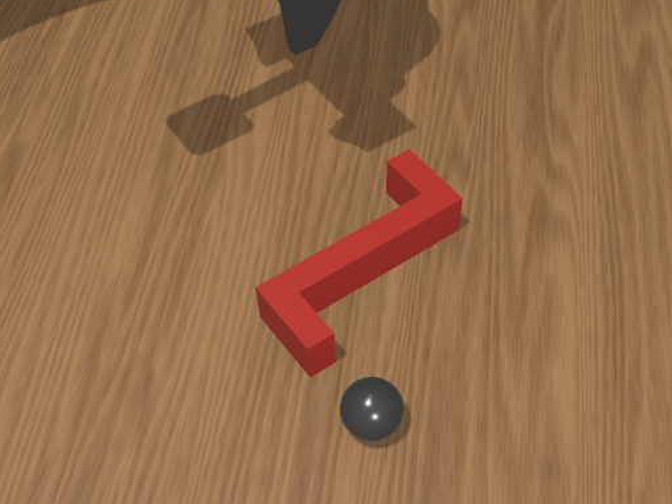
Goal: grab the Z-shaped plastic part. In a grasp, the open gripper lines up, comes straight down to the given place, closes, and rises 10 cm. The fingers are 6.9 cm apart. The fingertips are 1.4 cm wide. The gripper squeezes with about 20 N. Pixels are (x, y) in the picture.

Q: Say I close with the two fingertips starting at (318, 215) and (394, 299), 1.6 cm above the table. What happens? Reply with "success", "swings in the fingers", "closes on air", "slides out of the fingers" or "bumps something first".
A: success
